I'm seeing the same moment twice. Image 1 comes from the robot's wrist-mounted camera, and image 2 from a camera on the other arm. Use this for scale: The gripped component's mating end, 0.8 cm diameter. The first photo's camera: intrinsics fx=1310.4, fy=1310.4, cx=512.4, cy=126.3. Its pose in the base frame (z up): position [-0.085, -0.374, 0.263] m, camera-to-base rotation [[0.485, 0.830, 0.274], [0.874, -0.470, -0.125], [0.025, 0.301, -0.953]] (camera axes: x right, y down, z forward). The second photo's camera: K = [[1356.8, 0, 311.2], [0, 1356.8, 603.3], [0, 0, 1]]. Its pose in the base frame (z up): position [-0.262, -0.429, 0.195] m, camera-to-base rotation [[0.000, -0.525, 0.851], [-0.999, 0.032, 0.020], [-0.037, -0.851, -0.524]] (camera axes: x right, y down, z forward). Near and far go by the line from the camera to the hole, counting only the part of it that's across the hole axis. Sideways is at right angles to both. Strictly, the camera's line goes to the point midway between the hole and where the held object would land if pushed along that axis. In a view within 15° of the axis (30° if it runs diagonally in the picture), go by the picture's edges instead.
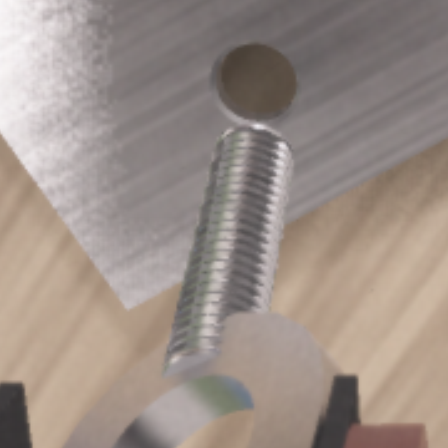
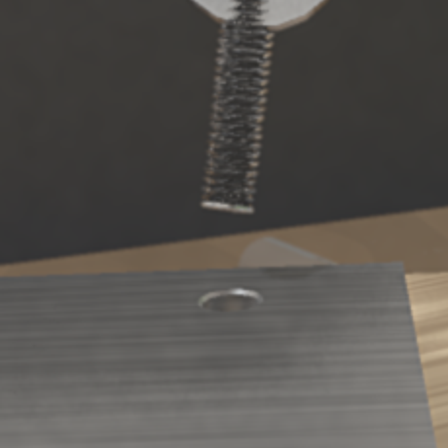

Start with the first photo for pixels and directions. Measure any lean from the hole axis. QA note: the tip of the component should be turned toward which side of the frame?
Right
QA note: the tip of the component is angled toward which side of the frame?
Left
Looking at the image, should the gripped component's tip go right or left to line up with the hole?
left
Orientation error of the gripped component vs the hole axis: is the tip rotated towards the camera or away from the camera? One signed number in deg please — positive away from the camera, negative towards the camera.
-18
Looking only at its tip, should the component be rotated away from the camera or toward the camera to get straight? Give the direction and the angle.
Away from the camera, 18°
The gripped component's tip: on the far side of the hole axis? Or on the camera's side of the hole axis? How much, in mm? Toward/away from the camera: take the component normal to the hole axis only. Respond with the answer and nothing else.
2 mm to the far side
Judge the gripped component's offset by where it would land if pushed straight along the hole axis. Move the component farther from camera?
No
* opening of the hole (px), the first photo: [255, 84]
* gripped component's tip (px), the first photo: [254, 152]
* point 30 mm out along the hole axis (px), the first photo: [198, 178]
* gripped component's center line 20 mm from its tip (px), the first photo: [226, 296]
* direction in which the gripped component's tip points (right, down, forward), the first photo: [-0.03, -0.61, 0.79]
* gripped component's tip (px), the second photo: [227, 209]
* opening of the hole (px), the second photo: [230, 300]
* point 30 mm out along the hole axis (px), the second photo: [215, 92]
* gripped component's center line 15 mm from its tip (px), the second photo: [238, 103]
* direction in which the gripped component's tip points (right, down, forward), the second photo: [-0.13, 0.96, 0.23]
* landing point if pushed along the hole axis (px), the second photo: [232, 291]
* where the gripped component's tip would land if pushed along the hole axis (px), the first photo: [273, 115]
